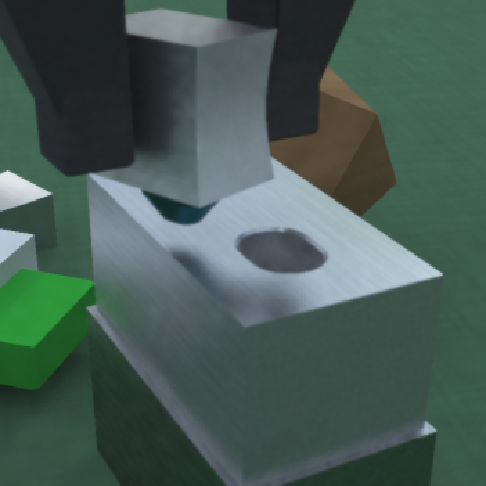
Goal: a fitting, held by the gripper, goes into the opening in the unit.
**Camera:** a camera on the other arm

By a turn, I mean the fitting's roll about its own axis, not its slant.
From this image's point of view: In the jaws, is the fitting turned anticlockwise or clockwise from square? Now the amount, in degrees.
22 degrees anticlockwise
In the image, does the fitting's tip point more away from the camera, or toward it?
away
